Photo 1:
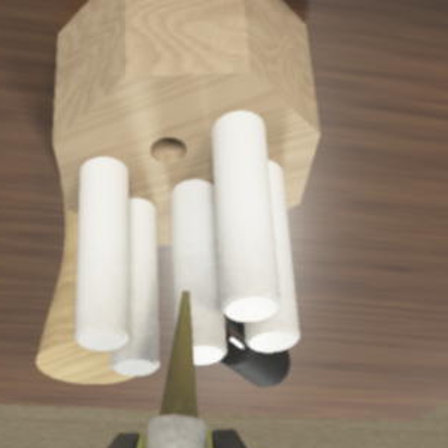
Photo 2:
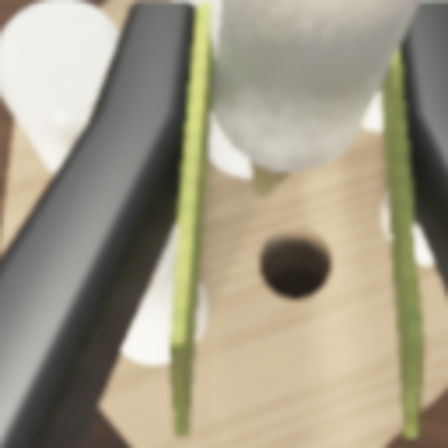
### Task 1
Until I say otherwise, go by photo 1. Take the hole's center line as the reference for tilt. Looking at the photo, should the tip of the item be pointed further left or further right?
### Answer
It should be pointed further left.
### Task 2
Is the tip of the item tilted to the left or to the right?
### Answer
The tip is tilted to the right.
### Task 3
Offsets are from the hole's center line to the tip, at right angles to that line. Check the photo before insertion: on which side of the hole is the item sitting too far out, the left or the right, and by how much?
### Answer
The right, 3.6 mm
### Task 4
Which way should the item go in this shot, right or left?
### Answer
It should go left.
